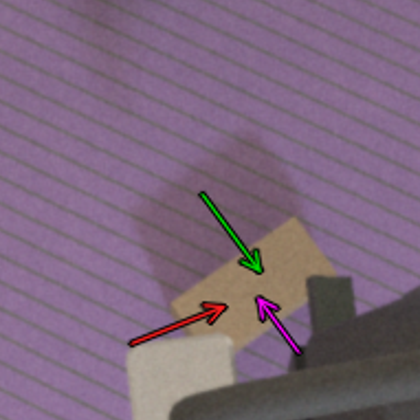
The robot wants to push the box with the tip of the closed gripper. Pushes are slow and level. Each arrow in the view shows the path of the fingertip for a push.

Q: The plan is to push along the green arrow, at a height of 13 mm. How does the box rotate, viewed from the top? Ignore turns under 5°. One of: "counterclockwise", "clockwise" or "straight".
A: clockwise
